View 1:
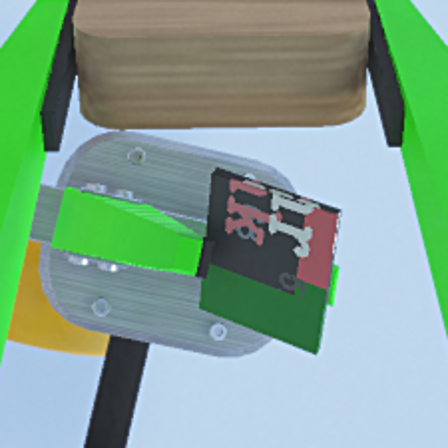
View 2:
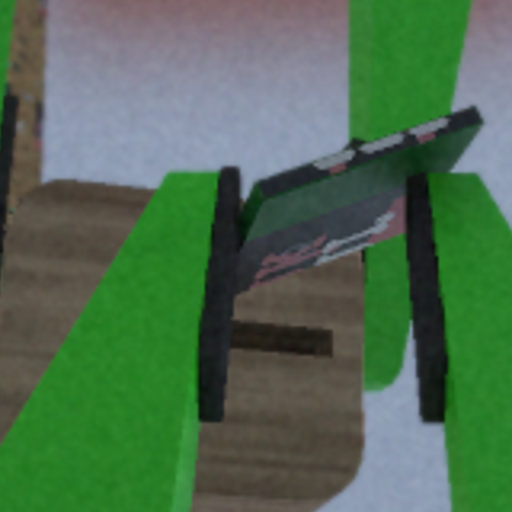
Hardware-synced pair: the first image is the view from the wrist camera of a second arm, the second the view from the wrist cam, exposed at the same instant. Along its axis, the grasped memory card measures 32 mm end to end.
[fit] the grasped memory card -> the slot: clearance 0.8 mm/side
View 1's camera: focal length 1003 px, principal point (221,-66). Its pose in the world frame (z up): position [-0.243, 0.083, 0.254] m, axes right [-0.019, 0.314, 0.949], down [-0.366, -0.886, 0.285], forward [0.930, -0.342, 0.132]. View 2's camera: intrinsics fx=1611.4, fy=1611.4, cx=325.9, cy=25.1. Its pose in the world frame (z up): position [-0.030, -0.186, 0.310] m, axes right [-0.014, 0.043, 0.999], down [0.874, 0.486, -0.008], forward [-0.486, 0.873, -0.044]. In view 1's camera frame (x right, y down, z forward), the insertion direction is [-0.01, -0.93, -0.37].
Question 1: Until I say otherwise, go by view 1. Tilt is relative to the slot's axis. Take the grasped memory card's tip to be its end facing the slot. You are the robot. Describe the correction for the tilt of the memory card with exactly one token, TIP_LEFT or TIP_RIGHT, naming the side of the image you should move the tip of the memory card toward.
TIP_LEFT

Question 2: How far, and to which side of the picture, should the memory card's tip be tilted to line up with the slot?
5° to the left

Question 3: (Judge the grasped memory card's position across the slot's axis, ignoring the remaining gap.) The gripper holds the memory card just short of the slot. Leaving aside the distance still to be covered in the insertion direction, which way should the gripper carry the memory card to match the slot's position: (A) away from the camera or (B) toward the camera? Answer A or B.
A

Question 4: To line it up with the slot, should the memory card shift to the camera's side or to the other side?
the other side

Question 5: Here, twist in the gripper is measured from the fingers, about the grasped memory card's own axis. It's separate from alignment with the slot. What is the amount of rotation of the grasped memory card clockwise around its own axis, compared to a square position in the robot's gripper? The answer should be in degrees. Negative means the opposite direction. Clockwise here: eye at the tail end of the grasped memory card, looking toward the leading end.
-24

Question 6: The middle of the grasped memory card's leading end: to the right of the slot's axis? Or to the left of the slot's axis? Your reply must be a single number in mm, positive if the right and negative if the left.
3

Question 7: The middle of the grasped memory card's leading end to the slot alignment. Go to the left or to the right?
Left

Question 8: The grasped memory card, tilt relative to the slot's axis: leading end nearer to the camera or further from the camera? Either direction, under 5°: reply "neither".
neither

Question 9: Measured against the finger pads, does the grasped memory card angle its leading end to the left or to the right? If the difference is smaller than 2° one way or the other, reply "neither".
Left

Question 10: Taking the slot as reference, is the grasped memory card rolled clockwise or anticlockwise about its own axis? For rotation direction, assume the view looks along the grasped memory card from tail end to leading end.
Anticlockwise

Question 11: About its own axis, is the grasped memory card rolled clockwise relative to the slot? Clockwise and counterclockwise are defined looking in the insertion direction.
No
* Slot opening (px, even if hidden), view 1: (257,70)
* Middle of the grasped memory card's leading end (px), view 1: (275,190)
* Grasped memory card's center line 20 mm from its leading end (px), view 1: (264,279)
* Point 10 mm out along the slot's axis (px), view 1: (257,120)
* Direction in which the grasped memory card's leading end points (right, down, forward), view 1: [0.08, -0.92, -0.39]
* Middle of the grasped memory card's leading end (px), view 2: (310,258)
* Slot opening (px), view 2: (234,334)
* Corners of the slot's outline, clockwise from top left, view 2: (133,310), (333,329), (333,357), (132,339)
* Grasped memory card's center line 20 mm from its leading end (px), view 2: (347,195)
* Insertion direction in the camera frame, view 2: [-0.29, 0.46, 0.84]
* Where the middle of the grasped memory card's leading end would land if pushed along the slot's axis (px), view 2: (259,320)
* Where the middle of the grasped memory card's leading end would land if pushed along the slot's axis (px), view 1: (276,75)

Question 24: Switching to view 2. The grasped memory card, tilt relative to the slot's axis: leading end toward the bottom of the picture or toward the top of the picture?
Up

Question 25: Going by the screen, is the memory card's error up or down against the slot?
The error is up on the screen.
